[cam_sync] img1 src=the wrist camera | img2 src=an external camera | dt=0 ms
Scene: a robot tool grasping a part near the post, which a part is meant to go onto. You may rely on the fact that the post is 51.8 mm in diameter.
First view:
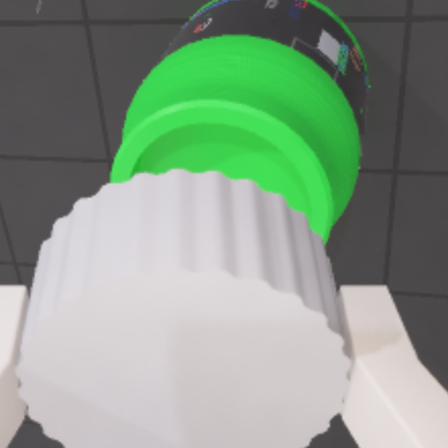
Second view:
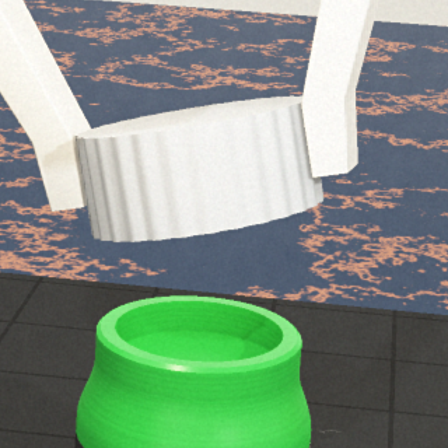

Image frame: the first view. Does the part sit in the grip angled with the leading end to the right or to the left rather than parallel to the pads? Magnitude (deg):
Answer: 0 degrees

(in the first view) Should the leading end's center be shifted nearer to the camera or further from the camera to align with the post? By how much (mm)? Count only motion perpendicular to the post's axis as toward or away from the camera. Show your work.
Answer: The first view: leading end at [183, 289], post at [217, 209]
The second view: leading end at [207, 216], post at [199, 329]
Let g be the gap along the axis, d the offset away from the first view's camera, and s the offset to the right in the first view
s ≈ -0.2 mm
In the first view it looks 17.1 mm out along the axis: 0.56 g + 0.83 d = 17.1
In the second view it looks 28.0 mm out along the axis: 0.93 g + 0.31 d + 0.17 s = 28.0
Solving: g = 30.0 mm, d = 0.3 mm
Answer: Nearer, 0.3 mm

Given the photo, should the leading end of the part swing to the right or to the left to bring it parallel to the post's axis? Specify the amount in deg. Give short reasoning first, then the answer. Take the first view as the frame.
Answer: Leading end at [183, 289]
20 mm back along its center line: [183, 368]
If it were straight, that would be at [156, 357]
The difference has a component of 29.6 px to the right
At about 5.63 px/mm, that's 29.6 / 5.63 = 5.3 mm
Its tail end leans asin(5.3 / 20) = 15° that way, so its leading end points to the left
Answer: Right, 15 degrees

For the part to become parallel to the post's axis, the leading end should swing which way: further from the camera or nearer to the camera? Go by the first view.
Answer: Further

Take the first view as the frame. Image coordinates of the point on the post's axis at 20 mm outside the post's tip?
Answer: [196, 259]

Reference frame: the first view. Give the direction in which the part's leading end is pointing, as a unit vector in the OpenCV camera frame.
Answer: [0.00, -0.70, 0.72]

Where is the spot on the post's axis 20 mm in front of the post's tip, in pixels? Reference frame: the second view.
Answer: [203, 254]

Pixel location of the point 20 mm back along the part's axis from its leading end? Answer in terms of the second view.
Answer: [194, 136]

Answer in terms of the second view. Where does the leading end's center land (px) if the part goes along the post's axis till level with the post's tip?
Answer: [200, 329]

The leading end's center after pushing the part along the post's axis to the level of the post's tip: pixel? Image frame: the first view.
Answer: [215, 210]
